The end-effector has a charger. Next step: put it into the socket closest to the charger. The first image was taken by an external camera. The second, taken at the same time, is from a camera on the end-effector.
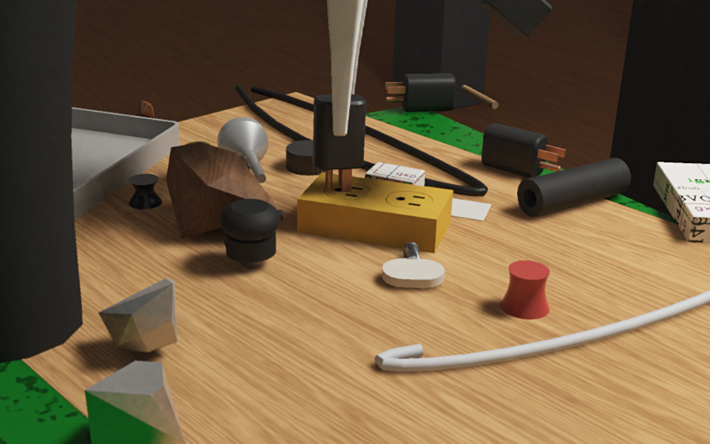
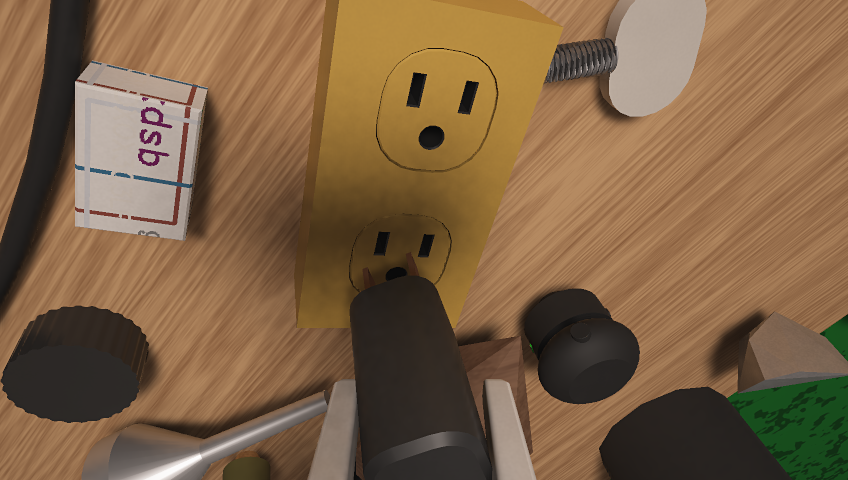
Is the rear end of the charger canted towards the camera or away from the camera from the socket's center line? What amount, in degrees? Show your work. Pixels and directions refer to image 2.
If it were straight, the charger would be seen about 42° from end-on
It's seen about 41° from end-on
Its rear end leans 42 - 41 = 1° towards the camera, so its tip points away from the camera
So: 1 deg towards

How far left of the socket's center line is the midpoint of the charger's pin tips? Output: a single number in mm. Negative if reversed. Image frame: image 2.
2.9

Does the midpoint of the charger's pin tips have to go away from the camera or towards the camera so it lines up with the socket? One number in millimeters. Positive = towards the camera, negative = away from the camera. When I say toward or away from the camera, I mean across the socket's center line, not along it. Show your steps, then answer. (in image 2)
Image 2: tip at (395, 280), socket at (400, 259)
Image 1: tip at (337, 188), socket at (346, 190)
Let g be the gap along the axis, d the offset away from image 2's camera, and s the offset to the right in image 2
s ≈ -2.9 mm
In image 2 it looks 5.3 mm out along the axis: 0.65 g + 0.76 d + 0.01 s = 5.3
In image 1 it looks 1.5 mm out along the axis: 0.92 g - 0.05 d - 0.39 s = 1.5
Solving: g = 0.7 mm, d = 6.4 mm
So: 6.4

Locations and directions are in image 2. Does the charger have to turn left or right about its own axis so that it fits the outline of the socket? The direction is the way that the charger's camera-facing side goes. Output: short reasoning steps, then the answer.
Across its tip, its midline runs from (372, 288) to (419, 272)
Matched to the socket, that would run from (371, 278) to (419, 281)
So it's rolled about 30° left
So: right

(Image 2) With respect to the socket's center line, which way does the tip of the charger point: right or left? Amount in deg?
3 deg right
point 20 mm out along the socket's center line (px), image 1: (347, 163)
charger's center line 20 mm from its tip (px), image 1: (338, 160)
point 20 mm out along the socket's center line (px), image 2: (415, 309)
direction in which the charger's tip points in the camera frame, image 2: [-0.17, -0.58, 0.79]
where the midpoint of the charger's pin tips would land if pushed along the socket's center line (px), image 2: (395, 278)
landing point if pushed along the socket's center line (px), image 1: (337, 189)
